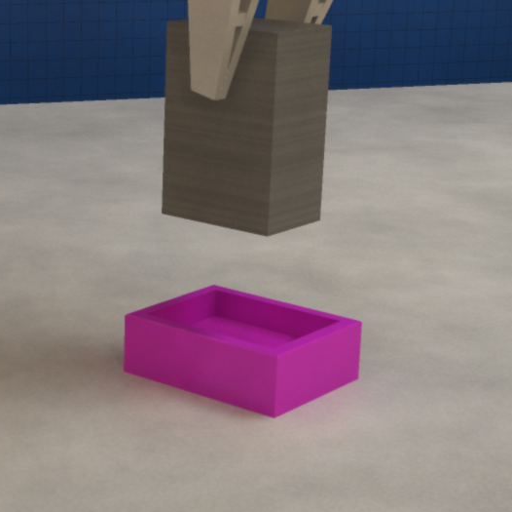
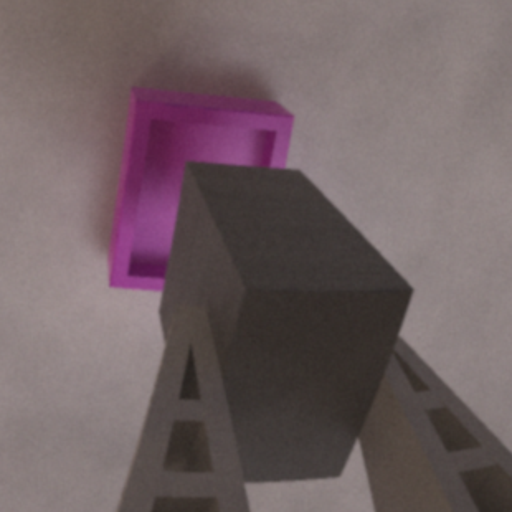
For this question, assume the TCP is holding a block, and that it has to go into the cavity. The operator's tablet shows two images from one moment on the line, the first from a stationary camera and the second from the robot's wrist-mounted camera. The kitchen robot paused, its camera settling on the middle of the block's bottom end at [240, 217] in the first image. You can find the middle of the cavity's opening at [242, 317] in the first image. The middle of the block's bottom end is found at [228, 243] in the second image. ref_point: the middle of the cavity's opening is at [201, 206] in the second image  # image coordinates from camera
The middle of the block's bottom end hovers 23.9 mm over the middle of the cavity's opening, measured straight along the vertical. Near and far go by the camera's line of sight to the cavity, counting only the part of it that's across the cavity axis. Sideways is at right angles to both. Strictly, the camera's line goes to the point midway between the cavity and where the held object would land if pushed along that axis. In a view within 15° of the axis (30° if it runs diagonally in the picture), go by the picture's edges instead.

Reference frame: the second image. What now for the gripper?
It's lined up and straight, so push it straight in.
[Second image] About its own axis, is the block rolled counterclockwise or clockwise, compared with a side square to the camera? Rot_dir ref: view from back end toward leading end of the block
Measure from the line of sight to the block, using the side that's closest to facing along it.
clockwise
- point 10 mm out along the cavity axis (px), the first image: [244, 276]
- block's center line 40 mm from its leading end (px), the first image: [248, 45]
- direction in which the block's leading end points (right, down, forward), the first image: [-0.01, 0.96, 0.29]
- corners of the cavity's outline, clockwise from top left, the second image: [151, 119], [276, 130], [245, 283], [127, 276]
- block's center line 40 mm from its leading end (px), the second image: [290, 374]
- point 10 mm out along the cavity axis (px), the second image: [209, 224]
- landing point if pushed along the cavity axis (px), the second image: [206, 196]
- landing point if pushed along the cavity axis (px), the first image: [236, 314]
